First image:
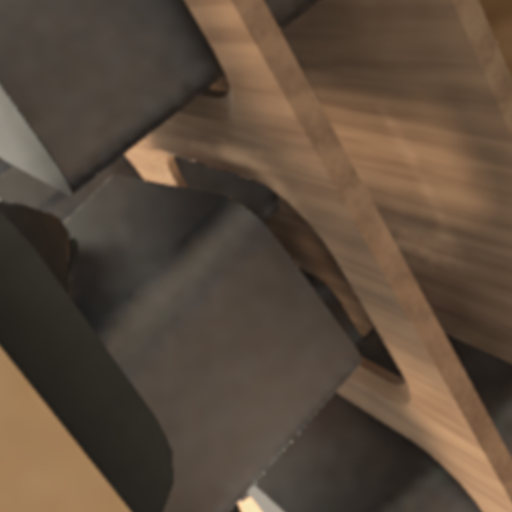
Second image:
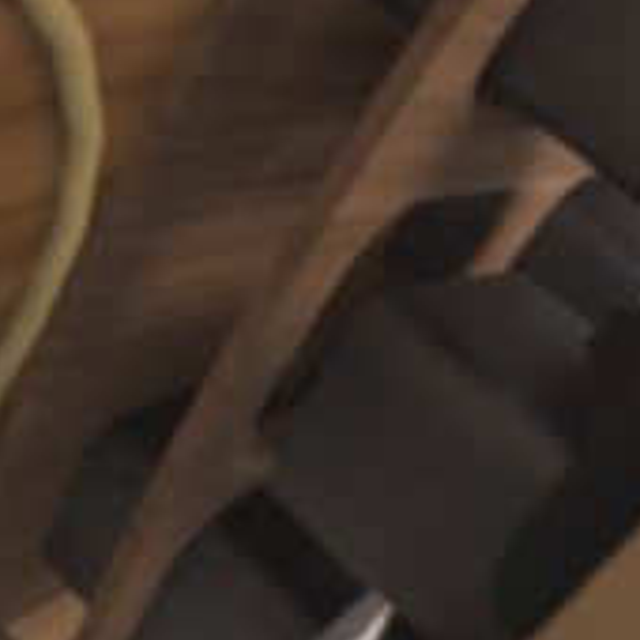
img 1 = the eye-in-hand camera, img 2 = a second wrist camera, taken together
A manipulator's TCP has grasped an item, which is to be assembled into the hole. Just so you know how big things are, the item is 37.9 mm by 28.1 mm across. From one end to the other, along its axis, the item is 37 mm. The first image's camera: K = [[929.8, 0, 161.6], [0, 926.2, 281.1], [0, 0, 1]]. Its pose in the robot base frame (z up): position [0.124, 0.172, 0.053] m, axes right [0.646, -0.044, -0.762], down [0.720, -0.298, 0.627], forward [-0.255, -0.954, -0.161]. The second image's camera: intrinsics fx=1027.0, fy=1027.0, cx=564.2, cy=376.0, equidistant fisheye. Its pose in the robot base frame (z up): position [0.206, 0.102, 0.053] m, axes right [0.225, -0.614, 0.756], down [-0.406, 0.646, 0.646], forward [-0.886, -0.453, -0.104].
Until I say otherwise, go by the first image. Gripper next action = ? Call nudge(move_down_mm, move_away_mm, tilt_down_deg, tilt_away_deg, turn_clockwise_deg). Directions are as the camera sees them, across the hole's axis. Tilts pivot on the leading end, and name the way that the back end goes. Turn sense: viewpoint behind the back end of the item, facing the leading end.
nudge(4.0, 4.4, -6, 3, 0)
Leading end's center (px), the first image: [226, 264]
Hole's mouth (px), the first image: [268, 269]
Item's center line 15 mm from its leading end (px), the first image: [145, 348]
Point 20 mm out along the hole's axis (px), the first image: [153, 366]
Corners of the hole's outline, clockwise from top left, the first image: [146, 154], [295, 204], [416, 408], [251, 312]
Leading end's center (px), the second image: [401, 374]
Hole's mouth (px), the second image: [403, 308]
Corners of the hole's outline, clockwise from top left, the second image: [389, 215], [540, 190], [413, 369], [240, 454]
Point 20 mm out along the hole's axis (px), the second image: [532, 420]
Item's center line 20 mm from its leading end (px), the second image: [531, 484]
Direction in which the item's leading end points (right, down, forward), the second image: [-0.76, -0.61, 0.22]
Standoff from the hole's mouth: 4.9 mm
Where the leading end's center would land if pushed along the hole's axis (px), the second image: [371, 347]
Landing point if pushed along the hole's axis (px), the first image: [255, 240]
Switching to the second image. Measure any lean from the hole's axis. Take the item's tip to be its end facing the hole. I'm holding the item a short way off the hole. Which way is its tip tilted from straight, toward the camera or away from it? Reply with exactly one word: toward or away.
away
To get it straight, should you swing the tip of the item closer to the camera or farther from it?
closer
